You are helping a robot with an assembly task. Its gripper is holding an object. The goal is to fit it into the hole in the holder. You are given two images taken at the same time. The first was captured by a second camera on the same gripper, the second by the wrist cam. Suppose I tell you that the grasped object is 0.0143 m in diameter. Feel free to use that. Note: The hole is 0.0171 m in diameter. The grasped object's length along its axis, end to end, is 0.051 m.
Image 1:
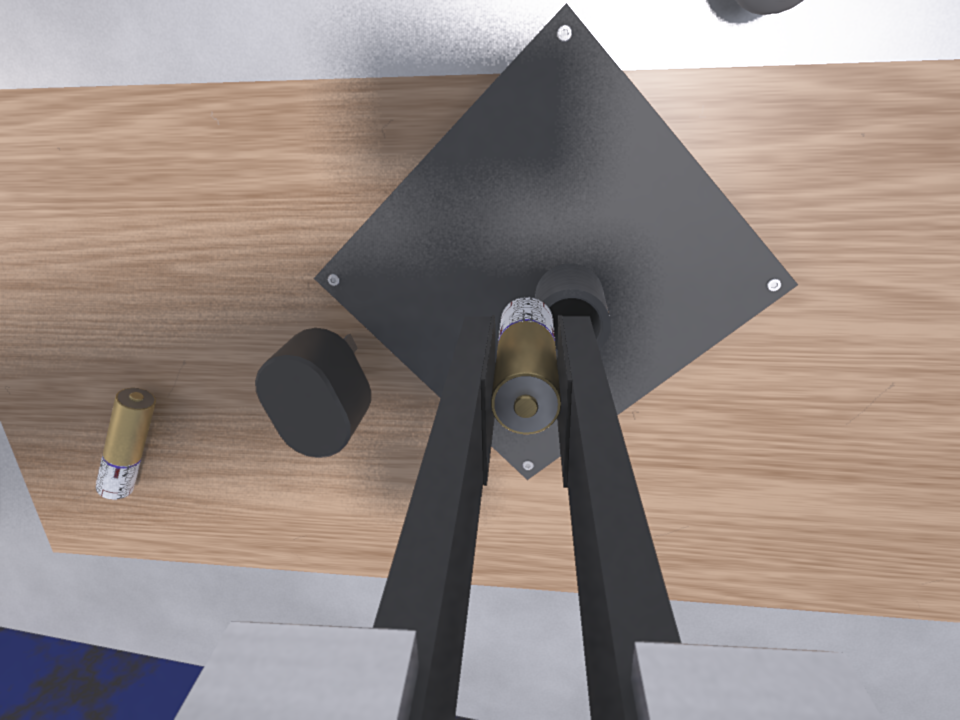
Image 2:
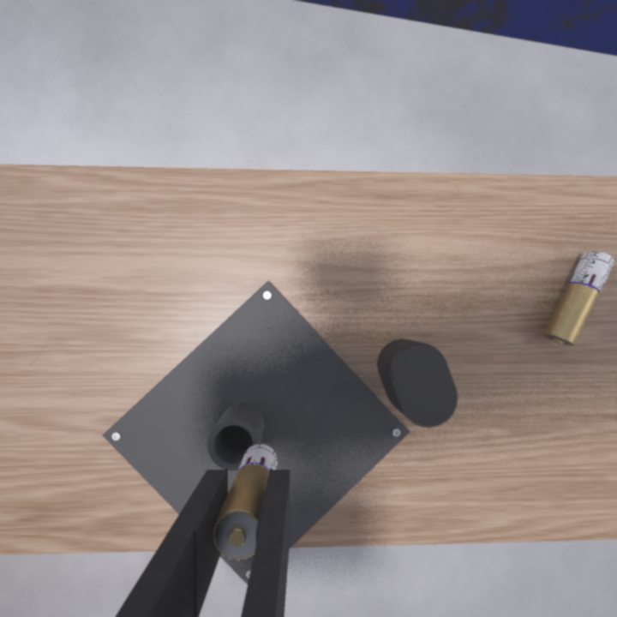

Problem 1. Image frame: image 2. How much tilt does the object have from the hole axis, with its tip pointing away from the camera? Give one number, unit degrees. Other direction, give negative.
-0.9
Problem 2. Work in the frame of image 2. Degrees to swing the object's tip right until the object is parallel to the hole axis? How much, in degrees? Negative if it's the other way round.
-2.2
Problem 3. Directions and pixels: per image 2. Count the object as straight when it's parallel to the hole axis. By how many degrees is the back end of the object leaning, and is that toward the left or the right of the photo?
2.2°, toward the left.
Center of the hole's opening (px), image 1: x=570, y=326
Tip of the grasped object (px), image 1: x=526, y=321
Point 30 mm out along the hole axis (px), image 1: x=573, y=369
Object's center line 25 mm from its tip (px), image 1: x=526, y=356
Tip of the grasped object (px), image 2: x=260, y=460
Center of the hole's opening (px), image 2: x=233, y=445
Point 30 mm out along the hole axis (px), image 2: x=219, y=476
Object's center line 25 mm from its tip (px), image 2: x=251, y=490
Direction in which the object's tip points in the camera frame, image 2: [0.00, 0.00, 1.00]
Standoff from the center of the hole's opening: 7.2 mm
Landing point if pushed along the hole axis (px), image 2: x=261, y=453
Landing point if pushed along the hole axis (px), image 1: x=527, y=312
